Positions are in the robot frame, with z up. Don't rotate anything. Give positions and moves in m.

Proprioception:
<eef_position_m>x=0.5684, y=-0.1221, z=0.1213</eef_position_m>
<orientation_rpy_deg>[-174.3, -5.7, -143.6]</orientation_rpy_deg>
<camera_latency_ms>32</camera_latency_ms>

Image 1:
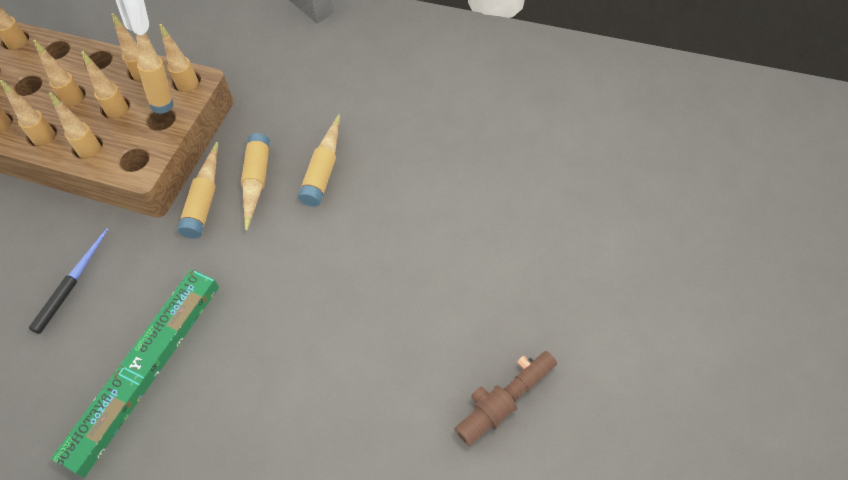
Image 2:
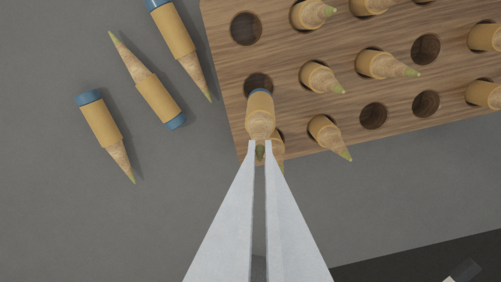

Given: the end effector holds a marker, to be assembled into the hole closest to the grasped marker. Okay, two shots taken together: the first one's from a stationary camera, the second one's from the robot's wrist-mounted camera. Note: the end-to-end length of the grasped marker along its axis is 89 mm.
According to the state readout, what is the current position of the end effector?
x=0.5684, y=-0.1221, z=0.1213
